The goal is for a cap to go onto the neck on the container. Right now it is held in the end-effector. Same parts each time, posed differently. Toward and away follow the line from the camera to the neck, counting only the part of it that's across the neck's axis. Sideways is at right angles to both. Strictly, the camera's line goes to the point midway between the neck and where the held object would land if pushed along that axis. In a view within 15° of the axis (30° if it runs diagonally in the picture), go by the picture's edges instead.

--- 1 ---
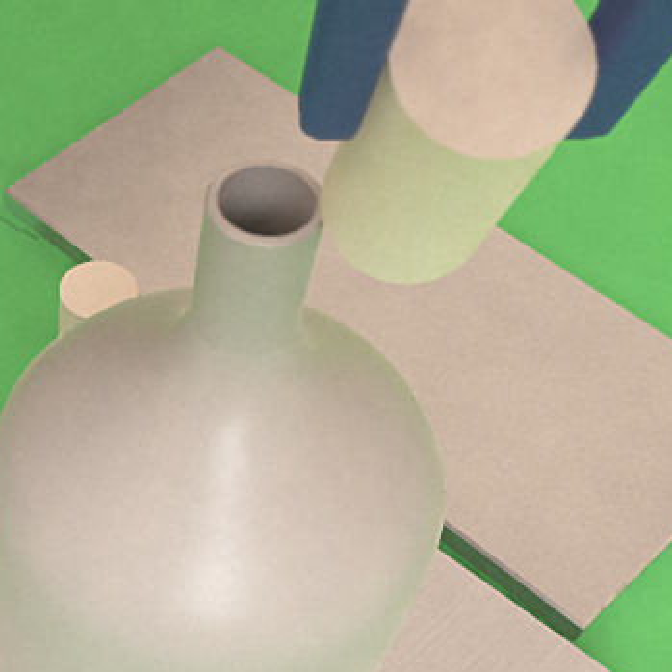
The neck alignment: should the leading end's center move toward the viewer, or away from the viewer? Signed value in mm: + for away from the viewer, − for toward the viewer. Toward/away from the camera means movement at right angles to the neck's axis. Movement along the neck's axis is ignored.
0
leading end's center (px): (403, 204)
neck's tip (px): (266, 200)
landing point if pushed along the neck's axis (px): (396, 228)

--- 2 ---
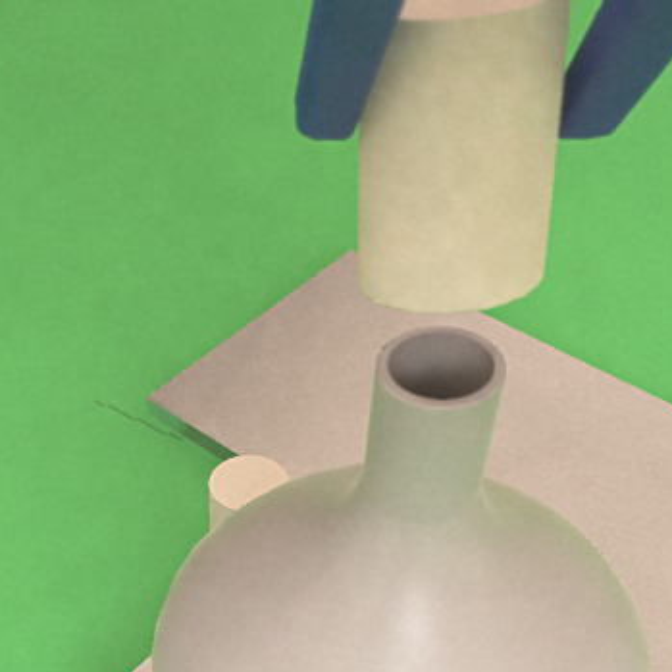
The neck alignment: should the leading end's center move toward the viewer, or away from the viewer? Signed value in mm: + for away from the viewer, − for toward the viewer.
-1
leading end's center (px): (448, 278)
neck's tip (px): (440, 365)
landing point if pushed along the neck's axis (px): (436, 353)

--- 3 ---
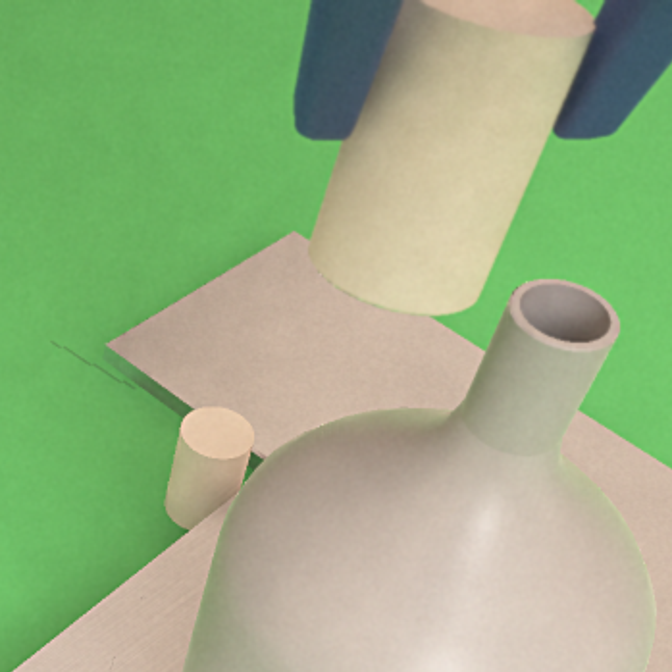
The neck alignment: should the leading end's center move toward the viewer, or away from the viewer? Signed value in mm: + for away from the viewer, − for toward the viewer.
22
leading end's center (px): (392, 271)
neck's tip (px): (565, 312)
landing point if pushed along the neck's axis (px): (350, 392)

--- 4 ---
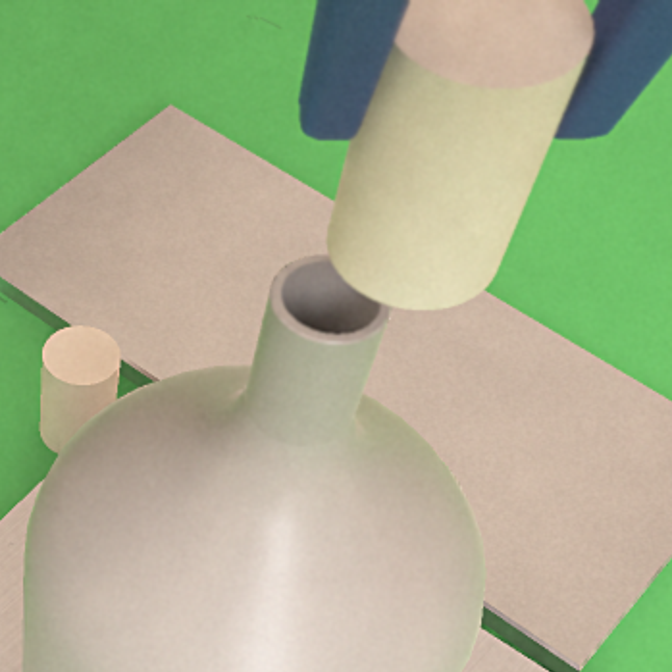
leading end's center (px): (411, 248)
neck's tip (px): (331, 297)
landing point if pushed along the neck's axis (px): (392, 302)

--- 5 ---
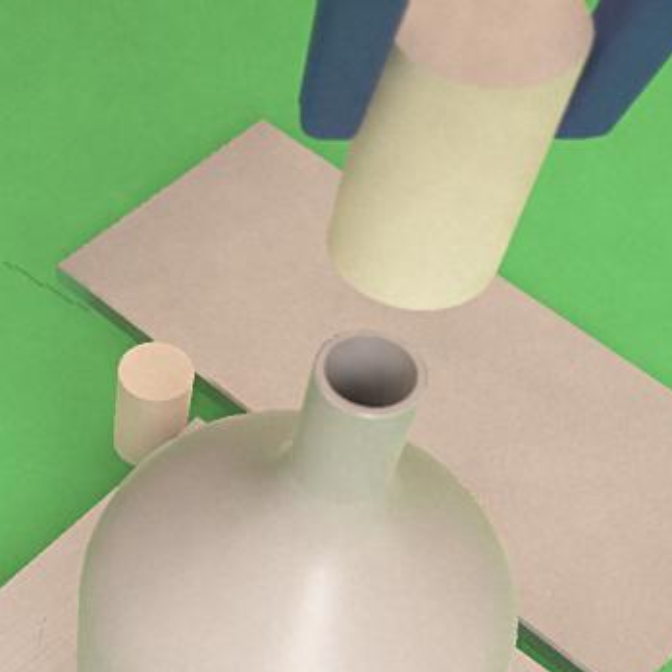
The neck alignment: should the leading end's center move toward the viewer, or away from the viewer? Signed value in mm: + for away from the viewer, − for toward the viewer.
0
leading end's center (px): (411, 248)
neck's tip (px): (370, 371)
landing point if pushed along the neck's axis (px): (370, 371)

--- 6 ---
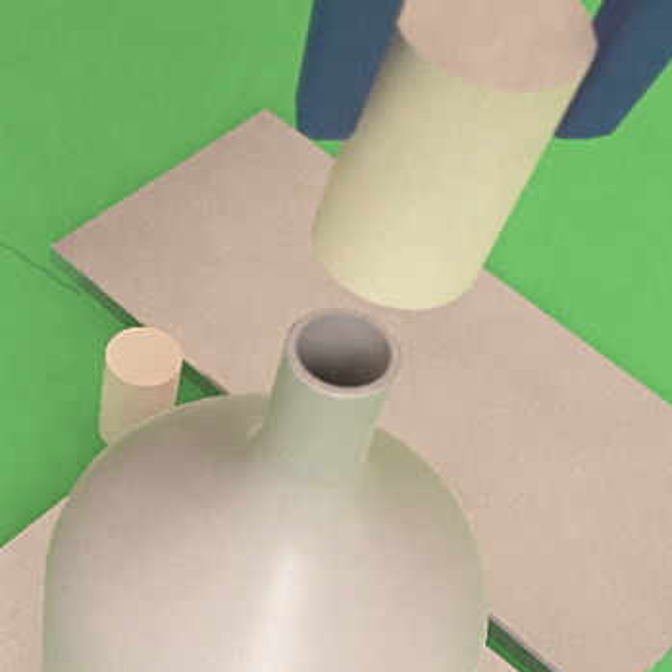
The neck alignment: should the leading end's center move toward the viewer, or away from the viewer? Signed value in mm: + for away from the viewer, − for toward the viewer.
-1
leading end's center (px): (394, 246)
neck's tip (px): (343, 350)
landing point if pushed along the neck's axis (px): (360, 345)
